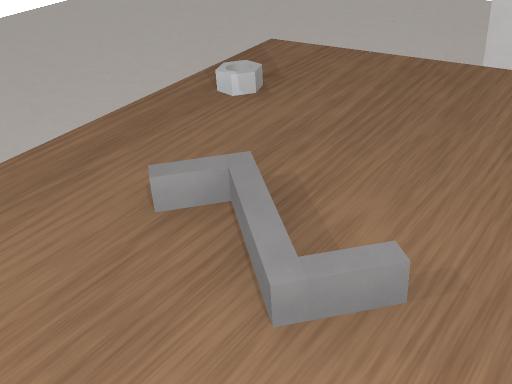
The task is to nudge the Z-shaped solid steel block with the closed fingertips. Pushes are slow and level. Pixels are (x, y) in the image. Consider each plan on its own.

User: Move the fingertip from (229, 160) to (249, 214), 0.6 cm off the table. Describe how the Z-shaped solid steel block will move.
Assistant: It slides along with almost no turn.

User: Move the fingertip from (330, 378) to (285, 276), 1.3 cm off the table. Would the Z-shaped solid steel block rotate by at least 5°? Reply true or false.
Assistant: false

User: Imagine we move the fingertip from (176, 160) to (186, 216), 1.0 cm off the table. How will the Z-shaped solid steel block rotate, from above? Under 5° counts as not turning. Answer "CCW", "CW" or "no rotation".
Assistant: CCW

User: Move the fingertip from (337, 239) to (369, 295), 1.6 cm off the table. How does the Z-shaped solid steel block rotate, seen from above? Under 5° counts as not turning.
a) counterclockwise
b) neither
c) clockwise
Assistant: c

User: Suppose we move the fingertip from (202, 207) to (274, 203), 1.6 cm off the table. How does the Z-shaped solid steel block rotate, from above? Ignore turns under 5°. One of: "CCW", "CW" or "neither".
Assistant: CW

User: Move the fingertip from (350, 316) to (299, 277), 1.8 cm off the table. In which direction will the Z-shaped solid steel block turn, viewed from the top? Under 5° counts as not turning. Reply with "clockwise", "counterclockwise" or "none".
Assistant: none

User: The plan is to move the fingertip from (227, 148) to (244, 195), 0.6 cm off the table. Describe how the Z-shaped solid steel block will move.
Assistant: It slides along with almost no turn.

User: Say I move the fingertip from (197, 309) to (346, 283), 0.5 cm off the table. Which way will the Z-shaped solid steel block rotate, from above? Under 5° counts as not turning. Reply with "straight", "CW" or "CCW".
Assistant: CCW

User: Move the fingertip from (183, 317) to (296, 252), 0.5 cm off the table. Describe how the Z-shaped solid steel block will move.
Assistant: It slides, and turns counterclockwise by about 25° (seen from above).

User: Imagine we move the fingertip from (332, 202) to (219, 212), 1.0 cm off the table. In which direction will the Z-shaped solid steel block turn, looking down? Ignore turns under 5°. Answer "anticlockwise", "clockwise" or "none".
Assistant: anticlockwise

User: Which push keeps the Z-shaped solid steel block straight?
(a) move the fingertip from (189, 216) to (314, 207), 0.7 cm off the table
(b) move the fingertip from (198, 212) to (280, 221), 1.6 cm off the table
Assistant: (b)

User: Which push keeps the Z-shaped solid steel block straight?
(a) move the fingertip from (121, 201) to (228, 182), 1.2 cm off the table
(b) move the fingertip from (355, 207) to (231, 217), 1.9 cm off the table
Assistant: (b)
